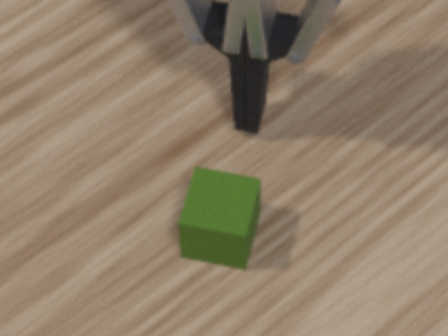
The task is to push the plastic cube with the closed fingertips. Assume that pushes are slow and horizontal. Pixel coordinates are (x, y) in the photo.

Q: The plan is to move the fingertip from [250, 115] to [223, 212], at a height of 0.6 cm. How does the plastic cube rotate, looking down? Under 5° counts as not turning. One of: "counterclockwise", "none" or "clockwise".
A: none
